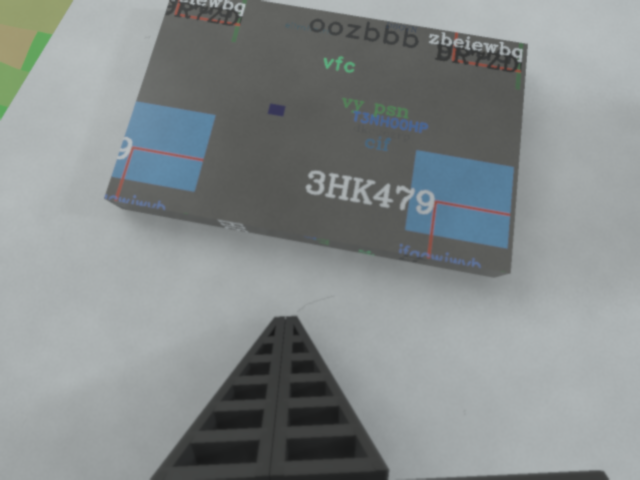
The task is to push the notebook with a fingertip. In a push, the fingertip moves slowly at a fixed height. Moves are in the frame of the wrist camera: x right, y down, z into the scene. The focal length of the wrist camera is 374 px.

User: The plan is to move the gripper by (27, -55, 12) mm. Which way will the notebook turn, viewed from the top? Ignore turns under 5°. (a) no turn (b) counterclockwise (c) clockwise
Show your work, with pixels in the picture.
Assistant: The push goes from (286, 326) to (366, 165).
In the picture, it goes mostly up.
The center of mass is at (327, 125).
The push's line passes right of the center of mass.
Pushing up, right of the center of mass, turns it counterclockwise.
Answer: b
